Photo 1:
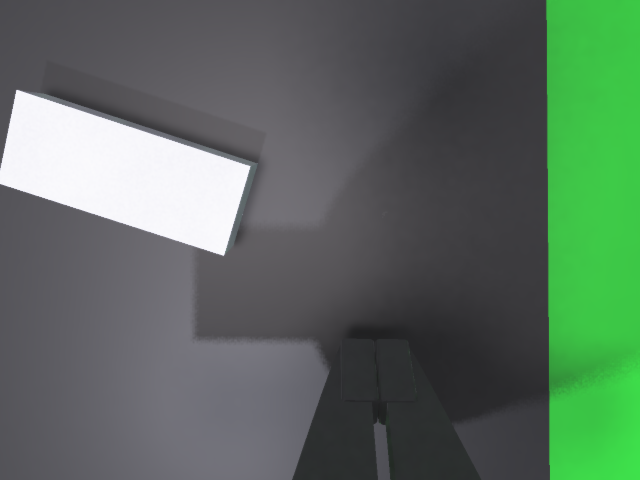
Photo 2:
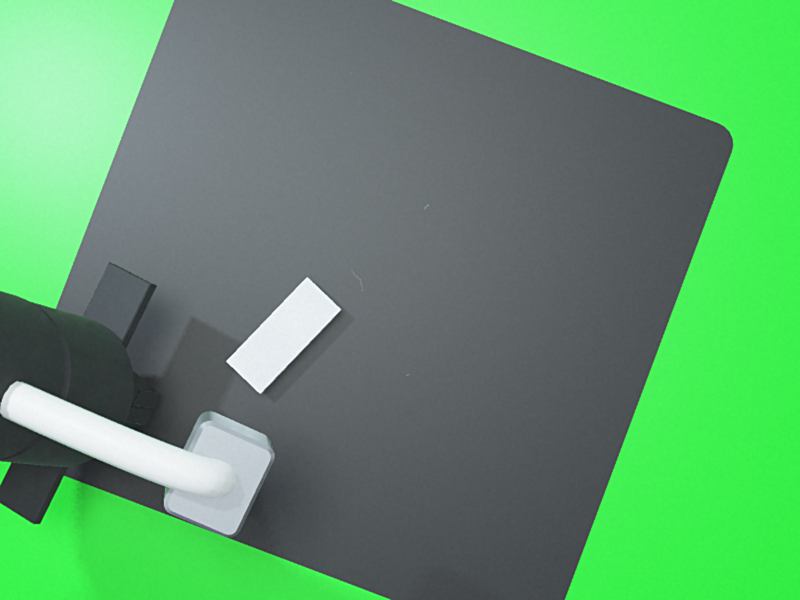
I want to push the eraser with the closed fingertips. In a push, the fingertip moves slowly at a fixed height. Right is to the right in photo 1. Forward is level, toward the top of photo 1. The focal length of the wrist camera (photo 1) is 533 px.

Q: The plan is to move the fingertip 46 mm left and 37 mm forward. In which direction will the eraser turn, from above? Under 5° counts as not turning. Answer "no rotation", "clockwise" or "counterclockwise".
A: no rotation
